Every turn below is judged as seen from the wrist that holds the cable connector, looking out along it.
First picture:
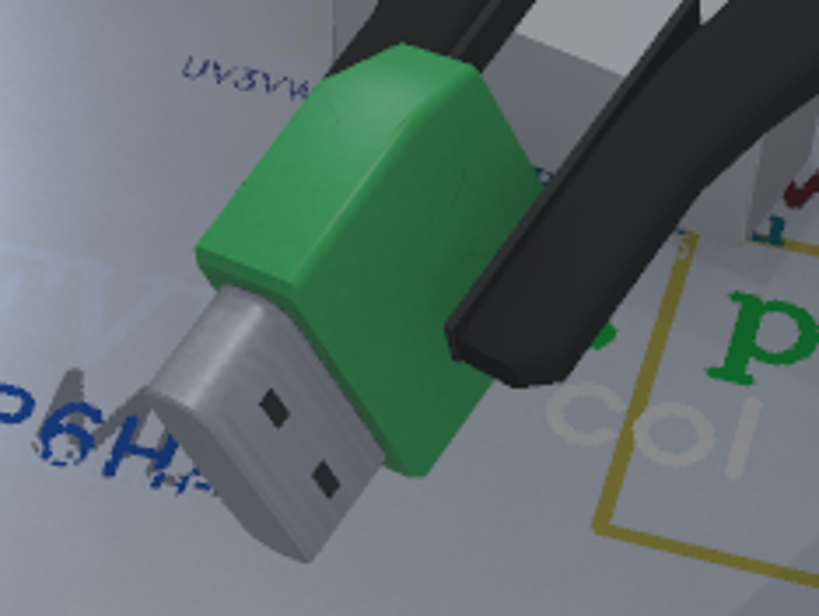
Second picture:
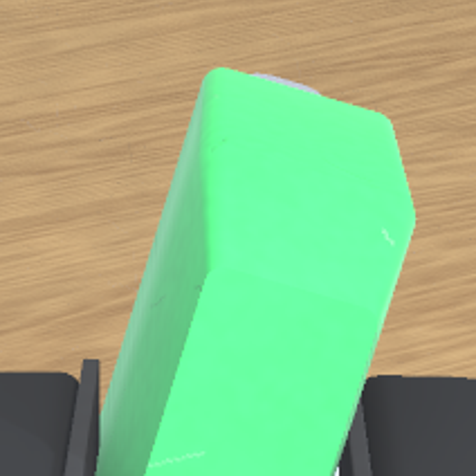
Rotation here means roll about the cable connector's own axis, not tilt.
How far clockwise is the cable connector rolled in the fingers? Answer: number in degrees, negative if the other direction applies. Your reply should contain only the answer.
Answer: 16
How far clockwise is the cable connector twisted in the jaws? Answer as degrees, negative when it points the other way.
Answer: 16
